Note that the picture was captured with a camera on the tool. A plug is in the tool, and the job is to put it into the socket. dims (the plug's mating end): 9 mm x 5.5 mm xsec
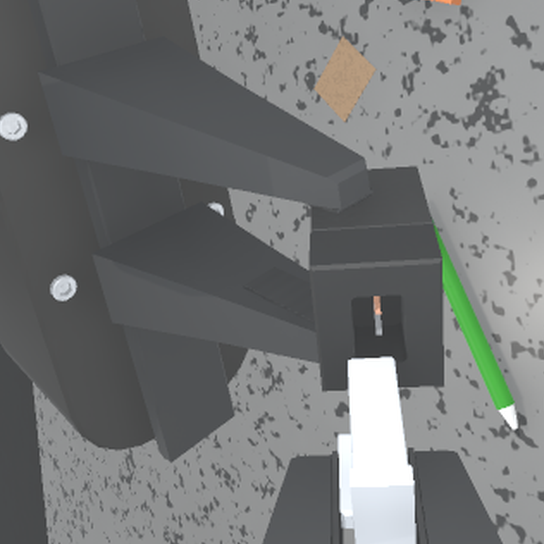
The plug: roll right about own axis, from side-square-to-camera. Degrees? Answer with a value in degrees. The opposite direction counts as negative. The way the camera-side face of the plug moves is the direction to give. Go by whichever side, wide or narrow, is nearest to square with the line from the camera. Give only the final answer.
1
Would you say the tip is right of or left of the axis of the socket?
left
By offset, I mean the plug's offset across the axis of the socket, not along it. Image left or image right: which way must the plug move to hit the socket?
Image right
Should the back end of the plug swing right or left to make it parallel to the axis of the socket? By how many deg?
0°
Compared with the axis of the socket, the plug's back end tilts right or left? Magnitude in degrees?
0°
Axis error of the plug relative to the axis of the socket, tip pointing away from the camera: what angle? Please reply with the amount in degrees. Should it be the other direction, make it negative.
-4
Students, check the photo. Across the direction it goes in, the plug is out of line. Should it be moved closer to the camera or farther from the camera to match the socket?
Closer
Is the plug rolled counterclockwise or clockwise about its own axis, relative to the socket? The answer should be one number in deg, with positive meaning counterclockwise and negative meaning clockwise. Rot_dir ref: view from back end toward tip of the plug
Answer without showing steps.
0
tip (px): [372, 383]
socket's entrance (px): [379, 330]
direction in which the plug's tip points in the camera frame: [0.02, -0.46, 0.89]
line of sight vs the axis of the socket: 40°
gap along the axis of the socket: 0.5 mm
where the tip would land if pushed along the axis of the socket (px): [372, 380]
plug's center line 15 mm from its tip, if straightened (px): [381, 495]
